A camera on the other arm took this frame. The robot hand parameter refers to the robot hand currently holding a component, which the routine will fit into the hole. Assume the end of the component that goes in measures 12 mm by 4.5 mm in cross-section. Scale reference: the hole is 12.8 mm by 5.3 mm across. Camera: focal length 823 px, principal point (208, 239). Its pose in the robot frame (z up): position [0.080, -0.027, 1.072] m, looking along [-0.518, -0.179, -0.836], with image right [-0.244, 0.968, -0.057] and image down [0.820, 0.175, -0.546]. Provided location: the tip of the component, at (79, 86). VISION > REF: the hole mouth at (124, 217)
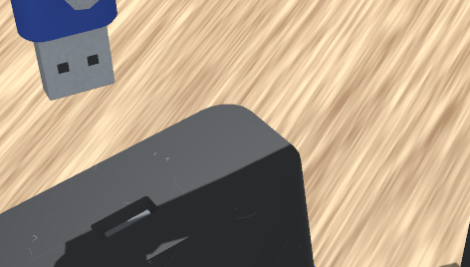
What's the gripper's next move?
Swing the component's back end 8° left, pivoting on its tip. Roll it 7° counterclockwise, as seen from its back end. Move the component 8.0 mm toward the camera. Then slide it straight in.
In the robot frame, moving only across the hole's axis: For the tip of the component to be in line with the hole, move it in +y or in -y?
+y
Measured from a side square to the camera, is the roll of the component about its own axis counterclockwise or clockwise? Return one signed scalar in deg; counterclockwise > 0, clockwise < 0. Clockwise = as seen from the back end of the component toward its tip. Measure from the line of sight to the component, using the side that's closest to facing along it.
12
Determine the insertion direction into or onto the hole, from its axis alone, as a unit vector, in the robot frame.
[0.15, 0.16, -0.98]
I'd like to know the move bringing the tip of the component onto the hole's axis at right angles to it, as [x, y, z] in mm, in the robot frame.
[6.7, 4.1, 1.7]
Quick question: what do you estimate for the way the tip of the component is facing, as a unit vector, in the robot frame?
[0.24, 0.05, -0.97]
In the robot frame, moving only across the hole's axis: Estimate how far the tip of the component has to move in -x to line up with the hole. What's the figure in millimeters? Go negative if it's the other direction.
-6.7
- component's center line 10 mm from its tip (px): (70, 35)
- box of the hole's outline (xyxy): [89, 195, 159, 241]
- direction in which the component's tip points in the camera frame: [0.05, 0.73, 0.68]
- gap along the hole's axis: 25.6 mm
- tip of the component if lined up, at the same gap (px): (87, 111)
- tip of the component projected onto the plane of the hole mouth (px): (116, 191)
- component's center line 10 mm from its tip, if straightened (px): (62, 37)
